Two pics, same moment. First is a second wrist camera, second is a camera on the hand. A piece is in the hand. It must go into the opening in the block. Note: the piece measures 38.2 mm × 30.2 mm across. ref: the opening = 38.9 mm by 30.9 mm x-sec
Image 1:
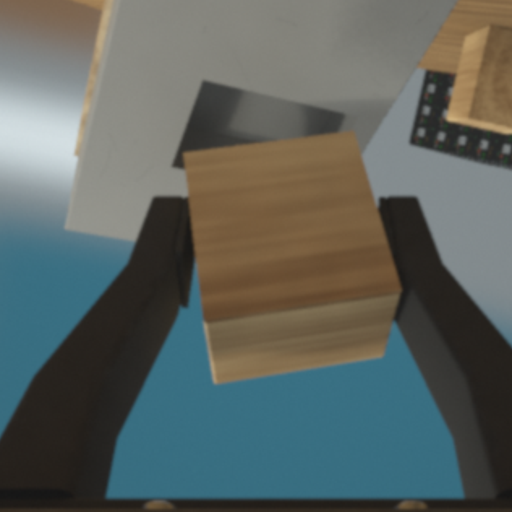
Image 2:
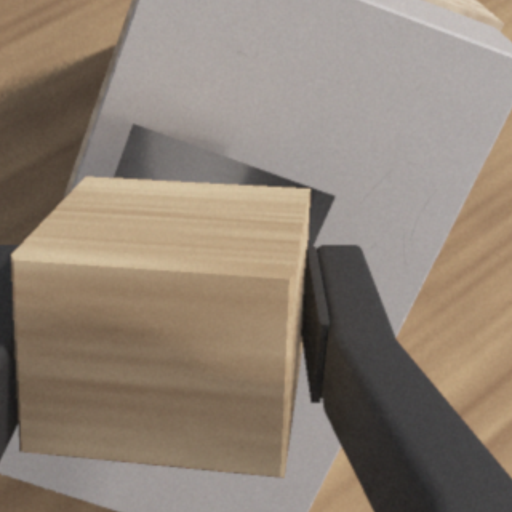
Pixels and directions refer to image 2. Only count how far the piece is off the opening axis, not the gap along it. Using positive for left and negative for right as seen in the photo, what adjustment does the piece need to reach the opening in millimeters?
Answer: -1.5 mm
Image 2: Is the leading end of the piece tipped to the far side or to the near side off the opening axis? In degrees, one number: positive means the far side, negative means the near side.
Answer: +4.0
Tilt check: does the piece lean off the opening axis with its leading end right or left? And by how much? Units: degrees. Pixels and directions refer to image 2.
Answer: Right, 7.5 deg
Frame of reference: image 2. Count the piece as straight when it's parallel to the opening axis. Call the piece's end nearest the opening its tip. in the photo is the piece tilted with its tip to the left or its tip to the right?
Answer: right
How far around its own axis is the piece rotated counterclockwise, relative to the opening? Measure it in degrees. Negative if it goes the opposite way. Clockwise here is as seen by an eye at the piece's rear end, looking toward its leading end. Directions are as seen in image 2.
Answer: +19.8
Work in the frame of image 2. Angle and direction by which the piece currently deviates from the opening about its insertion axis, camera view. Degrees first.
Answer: 19.8° counterclockwise
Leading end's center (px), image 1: [269, 181]
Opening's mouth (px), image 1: [262, 142]
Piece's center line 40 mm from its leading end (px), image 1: [300, 335]
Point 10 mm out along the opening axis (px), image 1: [263, 172]
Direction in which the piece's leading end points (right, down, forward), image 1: [-0.17, -0.79, 0.59]
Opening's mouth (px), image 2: [205, 234]
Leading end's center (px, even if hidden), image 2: [195, 265]
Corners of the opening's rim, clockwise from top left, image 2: [132, 123], [336, 196], [272, 337], [79, 270]
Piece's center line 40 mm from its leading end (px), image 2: [150, 364]
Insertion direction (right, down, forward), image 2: [0.04, -0.38, 0.93]
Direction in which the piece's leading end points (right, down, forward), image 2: [0.17, -0.30, 0.94]
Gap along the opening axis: 13.1 mm
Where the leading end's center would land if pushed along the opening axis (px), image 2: [197, 236]
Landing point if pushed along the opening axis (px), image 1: [268, 141]
